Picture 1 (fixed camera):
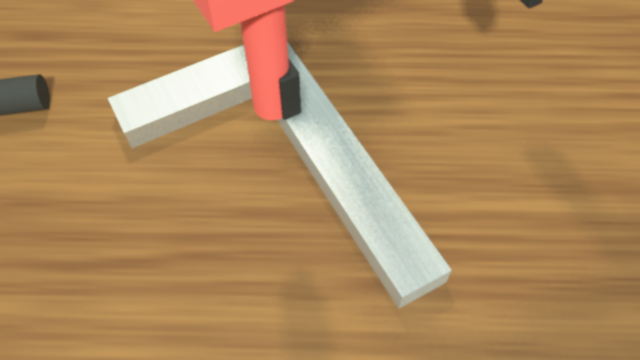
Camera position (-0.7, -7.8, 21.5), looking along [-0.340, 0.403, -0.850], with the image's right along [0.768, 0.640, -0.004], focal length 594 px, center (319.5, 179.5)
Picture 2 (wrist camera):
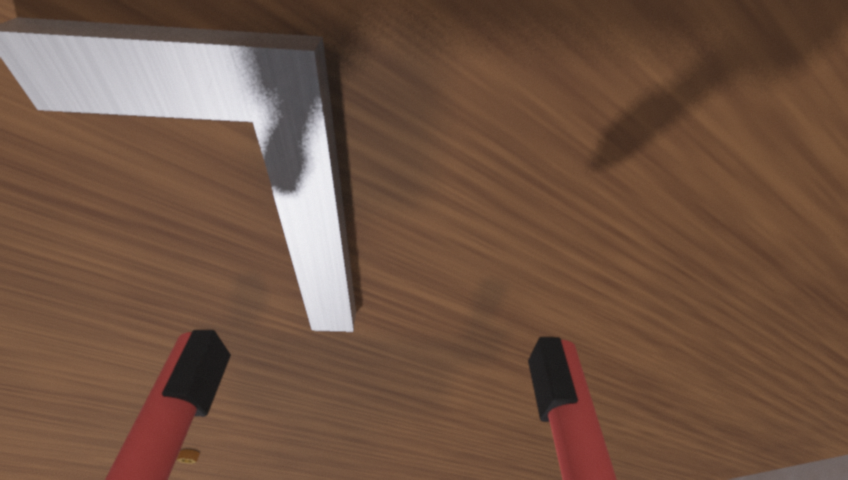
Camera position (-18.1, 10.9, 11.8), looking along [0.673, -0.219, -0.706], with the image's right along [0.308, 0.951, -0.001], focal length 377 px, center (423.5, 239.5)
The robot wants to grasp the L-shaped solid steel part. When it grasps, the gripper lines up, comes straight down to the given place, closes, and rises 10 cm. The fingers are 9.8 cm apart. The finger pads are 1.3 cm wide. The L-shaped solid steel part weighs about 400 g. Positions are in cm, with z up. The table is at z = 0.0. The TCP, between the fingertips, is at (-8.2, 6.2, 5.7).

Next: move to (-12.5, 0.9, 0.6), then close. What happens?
It's held firmly, and lifts cleanly.

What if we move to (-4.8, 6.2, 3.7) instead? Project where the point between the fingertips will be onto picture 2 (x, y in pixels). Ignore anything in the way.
(415, 341)
